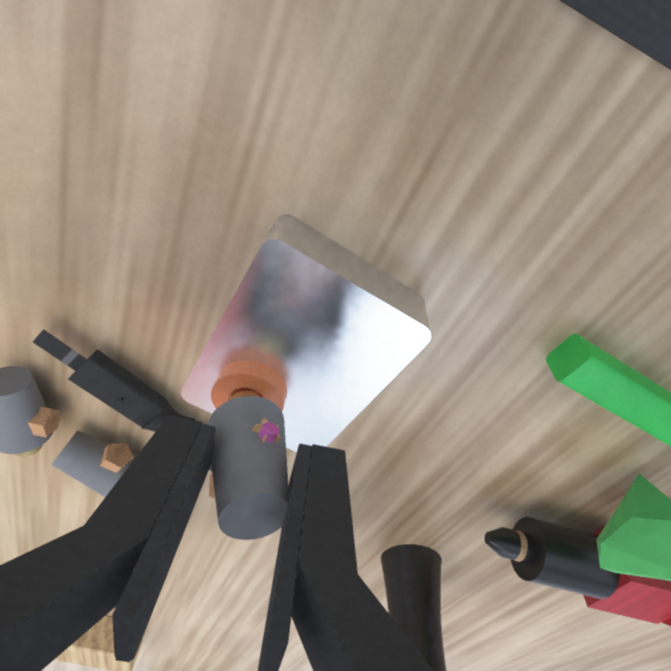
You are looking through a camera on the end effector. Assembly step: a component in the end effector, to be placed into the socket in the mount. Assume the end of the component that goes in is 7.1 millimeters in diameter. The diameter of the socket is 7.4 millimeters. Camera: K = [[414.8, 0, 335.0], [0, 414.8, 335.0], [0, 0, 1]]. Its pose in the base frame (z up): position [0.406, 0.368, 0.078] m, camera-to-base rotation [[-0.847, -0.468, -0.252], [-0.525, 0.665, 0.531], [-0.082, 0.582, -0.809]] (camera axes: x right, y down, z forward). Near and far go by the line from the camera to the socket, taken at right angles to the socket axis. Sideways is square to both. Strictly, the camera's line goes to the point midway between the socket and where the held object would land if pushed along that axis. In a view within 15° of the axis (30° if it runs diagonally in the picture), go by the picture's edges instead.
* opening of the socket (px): (247, 401)
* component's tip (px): (244, 404)
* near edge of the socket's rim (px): (251, 389)
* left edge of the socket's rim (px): (230, 396)
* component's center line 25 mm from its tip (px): (254, 508)
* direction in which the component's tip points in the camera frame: [-0.24, -0.50, 0.83]
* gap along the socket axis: 2.6 mm
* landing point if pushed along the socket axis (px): (248, 395)
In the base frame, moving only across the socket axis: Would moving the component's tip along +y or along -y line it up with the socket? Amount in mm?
+y, 1.8 mm
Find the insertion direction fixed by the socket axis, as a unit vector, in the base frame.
[0.00, 0.00, -1.00]
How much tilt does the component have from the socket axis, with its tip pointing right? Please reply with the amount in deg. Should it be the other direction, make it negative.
-16
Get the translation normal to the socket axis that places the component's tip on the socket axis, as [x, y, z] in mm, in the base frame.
[-0.6, 1.8, 0.0]
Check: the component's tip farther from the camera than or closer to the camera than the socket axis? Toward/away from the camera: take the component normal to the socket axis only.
closer
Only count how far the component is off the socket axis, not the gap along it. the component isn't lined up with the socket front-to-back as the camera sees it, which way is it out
forward, toward the camera
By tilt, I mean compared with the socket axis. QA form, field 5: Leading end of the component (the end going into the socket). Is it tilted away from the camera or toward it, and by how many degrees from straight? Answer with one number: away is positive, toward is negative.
11°
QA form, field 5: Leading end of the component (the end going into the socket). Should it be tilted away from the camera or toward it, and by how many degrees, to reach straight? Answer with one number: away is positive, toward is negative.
-11°
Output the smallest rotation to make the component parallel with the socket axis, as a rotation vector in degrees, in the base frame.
[-14, 13, 0]
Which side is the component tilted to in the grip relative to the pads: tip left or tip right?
left
